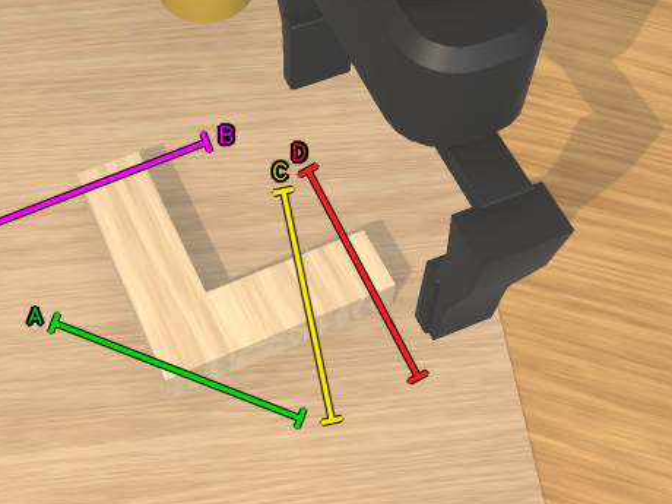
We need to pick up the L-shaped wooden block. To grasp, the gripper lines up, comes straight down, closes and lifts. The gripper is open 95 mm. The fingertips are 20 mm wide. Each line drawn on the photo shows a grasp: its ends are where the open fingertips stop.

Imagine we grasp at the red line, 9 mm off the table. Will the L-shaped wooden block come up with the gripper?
Yes.
